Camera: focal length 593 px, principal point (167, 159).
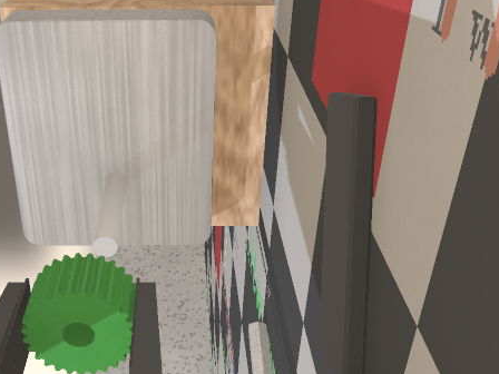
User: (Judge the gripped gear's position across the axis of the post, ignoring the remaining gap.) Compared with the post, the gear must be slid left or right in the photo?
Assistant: Right
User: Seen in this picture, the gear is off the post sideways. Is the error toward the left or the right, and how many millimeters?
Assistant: Toward the left, 2.5 mm
